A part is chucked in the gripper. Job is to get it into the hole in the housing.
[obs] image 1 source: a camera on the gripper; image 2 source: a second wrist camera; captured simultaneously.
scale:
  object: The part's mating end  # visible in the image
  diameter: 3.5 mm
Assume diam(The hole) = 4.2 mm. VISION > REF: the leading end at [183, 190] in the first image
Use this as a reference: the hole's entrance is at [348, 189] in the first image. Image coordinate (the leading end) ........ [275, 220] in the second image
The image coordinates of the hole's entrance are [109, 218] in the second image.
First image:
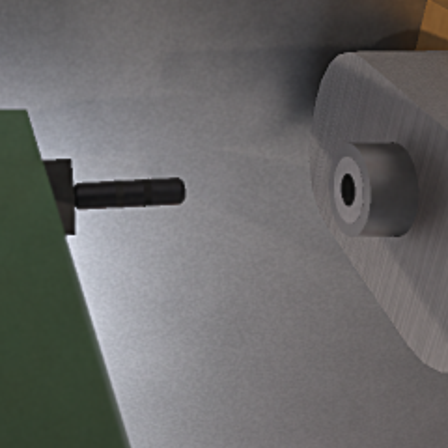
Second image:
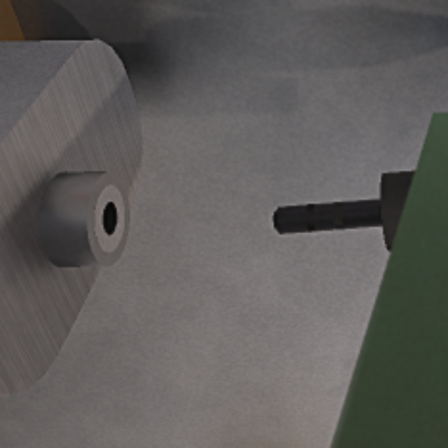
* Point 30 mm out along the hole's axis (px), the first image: [112, 192]
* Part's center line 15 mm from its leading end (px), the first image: [65, 196]
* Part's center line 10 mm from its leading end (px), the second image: [354, 214]
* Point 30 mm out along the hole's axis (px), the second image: [346, 214]
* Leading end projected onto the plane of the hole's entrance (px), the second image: [109, 223]
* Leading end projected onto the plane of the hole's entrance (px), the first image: [350, 188]
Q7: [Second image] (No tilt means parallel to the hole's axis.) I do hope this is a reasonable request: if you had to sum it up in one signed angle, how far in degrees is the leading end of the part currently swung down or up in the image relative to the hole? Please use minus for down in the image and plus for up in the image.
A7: -4°
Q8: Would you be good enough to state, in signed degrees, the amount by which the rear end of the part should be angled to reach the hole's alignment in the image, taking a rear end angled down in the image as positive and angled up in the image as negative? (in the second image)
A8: +4°
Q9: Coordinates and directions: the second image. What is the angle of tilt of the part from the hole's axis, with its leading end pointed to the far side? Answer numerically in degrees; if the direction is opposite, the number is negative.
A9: 1
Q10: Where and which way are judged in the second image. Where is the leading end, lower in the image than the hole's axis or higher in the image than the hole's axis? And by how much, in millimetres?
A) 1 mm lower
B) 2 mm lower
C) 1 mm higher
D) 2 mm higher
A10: A
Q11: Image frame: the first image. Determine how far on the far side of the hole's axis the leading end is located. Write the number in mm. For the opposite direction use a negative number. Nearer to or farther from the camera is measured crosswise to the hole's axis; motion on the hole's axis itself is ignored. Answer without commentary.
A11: -1
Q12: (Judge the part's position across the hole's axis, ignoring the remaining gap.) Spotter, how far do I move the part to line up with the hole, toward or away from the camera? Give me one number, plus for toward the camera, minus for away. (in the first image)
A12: -1 mm
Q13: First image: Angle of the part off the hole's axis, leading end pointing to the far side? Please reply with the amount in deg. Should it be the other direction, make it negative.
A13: -3
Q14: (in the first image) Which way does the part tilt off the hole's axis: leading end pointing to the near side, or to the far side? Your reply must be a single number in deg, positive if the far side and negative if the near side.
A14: -3
